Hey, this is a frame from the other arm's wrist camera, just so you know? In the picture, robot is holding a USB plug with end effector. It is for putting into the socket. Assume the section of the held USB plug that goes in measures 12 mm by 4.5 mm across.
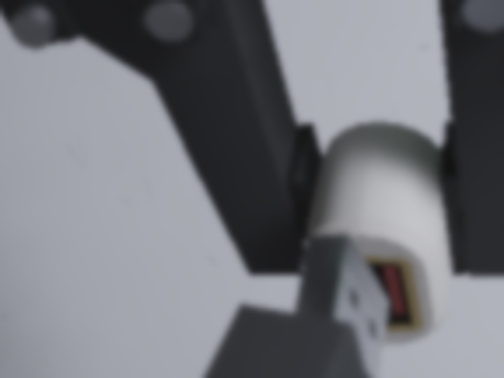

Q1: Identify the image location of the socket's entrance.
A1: (386, 296)

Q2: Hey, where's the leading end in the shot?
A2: (349, 269)

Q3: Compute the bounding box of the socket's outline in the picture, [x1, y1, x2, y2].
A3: [355, 262, 414, 326]

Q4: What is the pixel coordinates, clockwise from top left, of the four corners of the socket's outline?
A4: (355, 262), (401, 263), (414, 326), (372, 325)

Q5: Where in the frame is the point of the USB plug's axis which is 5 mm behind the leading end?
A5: (343, 310)

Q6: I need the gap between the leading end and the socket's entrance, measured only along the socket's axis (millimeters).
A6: 6

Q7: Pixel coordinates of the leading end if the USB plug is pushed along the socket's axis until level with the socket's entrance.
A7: (357, 221)

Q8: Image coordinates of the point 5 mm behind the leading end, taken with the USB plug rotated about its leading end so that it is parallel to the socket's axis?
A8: (343, 310)

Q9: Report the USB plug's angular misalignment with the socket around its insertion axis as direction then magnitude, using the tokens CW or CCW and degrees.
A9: CCW 11.0

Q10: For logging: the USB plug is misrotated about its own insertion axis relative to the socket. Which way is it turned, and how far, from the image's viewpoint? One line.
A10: counterclockwise 11.0 degrees

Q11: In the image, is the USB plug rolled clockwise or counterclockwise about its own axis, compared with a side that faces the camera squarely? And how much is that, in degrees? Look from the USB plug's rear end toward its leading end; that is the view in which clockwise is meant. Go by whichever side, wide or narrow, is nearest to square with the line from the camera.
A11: 25.7° counterclockwise

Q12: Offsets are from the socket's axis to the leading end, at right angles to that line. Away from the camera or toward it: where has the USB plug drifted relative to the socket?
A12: Toward it

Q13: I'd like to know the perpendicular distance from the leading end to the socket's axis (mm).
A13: 14
